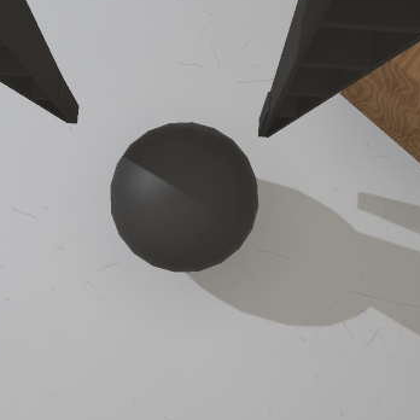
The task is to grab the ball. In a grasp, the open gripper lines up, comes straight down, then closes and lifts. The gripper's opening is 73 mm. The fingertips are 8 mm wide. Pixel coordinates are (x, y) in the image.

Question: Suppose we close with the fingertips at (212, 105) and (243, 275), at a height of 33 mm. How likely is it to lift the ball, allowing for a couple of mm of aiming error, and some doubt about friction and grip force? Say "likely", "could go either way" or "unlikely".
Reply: could go either way
